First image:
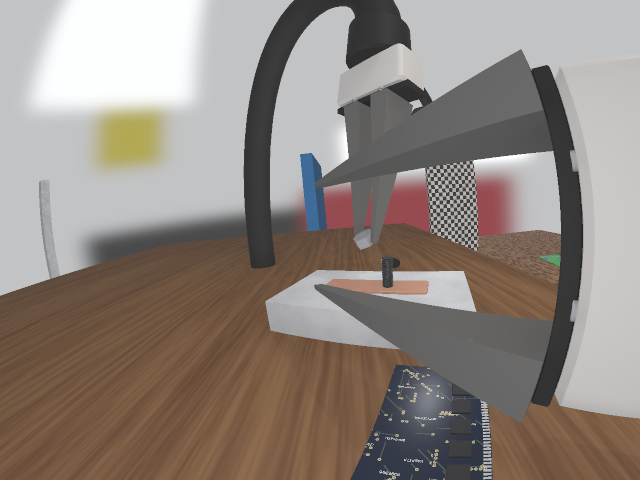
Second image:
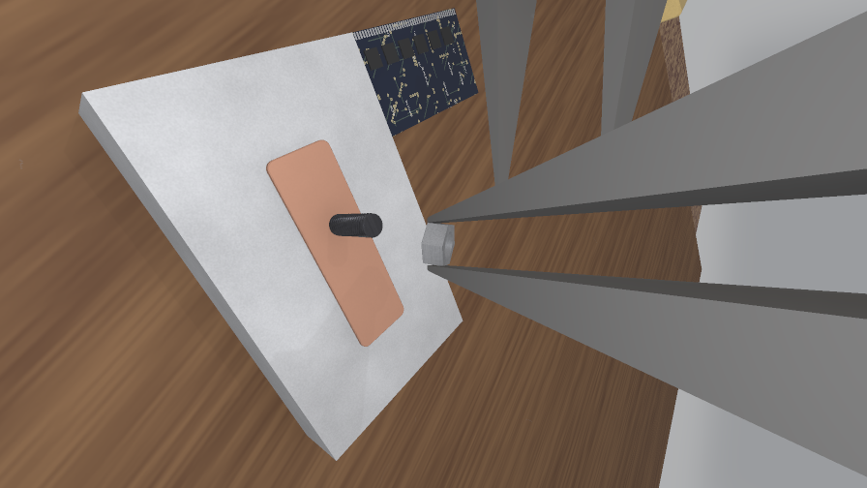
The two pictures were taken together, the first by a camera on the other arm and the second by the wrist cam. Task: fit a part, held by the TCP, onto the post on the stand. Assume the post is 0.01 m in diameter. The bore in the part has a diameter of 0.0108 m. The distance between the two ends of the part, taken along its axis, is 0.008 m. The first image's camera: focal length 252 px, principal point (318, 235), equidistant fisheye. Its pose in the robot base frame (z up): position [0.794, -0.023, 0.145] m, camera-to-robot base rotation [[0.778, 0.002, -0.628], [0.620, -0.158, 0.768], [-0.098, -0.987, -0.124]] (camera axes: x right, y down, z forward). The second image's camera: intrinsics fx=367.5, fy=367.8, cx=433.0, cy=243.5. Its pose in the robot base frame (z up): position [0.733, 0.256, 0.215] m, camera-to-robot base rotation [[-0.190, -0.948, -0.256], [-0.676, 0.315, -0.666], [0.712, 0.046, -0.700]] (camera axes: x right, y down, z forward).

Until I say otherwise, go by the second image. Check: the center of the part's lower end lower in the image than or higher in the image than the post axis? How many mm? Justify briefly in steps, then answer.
Leading end at (428, 242), post at (373, 225)
Gap along the axis ≈ 14.5 mm
Pushed straight on, it lands at (404, 240)
Its miss has a component of 14.1 px toward the bottom of the picture
Scale that way ≈ 2.42 px/mm
Offset = 14.1 / 2.42 = 5.8 mm
=> Lower, 5.8 mm
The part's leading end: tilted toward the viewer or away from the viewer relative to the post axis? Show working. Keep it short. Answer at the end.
If it were straight, the part would be seen about 45° from end-on
It's seen about 72° from end-on
Its tail end leans 72 - 45 = 27° away from the viewer, so its leading end points toward the viewer
=> Toward
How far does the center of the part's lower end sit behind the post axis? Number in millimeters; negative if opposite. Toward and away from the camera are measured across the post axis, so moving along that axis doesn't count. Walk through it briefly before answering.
The second image: leading end at (428, 242), post at (373, 225)
The first image: leading end at (367, 243), post at (386, 257)
Let g be the gap along the axis, d the offset away from the second image's camera, and s the offset downward in the second image
s ≈ 5.8 mm
In the second image it looks 21.9 mm out along the axis: 0.59 g + 0.81 d - 0.03 s = 21.9
In the first image it looks 12.3 mm out along the axis: 0.97 g - 0.17 d + 0.15 s = 12.3
Solving: g = 14.7 mm, d = 16.6 mm
=> 16.6
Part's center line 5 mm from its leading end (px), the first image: (364, 238)
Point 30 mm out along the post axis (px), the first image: (384, 222)
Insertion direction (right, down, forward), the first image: [0.10, 0.99, 0.12]
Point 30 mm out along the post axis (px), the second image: (426, 226)
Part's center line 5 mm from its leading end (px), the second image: (440, 244)
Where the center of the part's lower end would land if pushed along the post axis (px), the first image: (368, 260)
